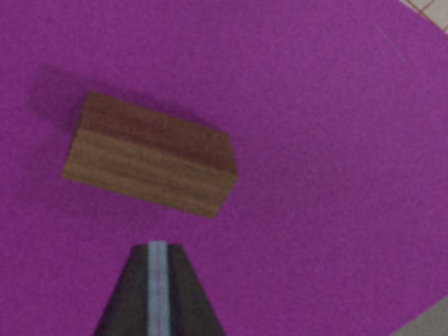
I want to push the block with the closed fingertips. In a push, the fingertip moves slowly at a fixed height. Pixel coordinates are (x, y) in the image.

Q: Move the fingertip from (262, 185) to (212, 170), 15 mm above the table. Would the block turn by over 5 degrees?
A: No.
